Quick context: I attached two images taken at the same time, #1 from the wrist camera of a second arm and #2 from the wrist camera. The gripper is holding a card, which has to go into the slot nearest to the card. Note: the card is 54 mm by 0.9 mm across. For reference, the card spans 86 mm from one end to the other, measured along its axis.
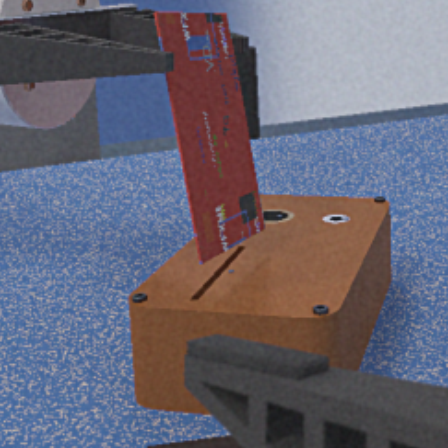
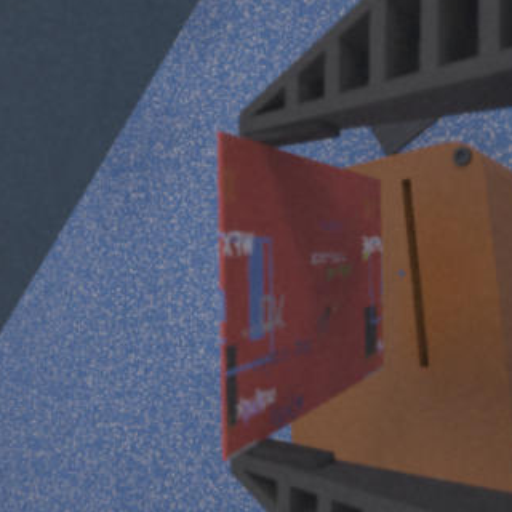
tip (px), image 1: (235,245)
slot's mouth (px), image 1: (220,271)
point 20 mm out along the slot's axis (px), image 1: (217,218)
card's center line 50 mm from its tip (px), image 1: (211,110)
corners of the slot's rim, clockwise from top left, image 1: (239,246), (246,246), (197,300), (189,300)
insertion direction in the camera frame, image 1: [0.04, 0.99, 0.17]
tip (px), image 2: (380,274)
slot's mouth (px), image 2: (415,271)
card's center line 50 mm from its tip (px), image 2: (310,284)
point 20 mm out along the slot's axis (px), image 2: (383,268)
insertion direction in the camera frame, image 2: [0.57, 0.06, 0.82]
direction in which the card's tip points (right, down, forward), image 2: [0.41, -0.02, 0.91]
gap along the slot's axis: 10.1 mm
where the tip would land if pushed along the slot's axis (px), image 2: (396,275)
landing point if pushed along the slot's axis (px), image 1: (236,271)
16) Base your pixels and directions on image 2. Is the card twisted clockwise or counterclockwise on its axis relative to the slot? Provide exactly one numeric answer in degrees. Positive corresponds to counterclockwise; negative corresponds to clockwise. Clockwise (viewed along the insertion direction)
-7
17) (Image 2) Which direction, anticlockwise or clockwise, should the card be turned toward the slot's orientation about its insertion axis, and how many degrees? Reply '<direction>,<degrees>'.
anticlockwise,7
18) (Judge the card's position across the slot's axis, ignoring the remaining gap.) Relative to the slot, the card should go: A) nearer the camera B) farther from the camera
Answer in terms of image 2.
A
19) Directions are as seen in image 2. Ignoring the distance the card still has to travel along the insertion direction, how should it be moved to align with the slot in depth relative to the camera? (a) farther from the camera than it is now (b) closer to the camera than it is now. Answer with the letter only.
b
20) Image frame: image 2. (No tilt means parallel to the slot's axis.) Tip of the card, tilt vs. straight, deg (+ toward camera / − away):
-11°
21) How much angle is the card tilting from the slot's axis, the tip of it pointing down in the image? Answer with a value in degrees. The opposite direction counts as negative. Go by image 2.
-4
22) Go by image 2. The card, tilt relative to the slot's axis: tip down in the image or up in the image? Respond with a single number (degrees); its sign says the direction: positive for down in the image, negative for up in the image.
-4
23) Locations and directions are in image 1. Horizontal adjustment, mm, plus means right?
-6.0 mm
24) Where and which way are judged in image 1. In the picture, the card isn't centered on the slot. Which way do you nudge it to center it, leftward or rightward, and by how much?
Leftward, 6.0 mm
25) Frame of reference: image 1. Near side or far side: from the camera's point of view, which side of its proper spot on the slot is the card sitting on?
Near side
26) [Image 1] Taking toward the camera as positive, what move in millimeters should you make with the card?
-1.6 mm
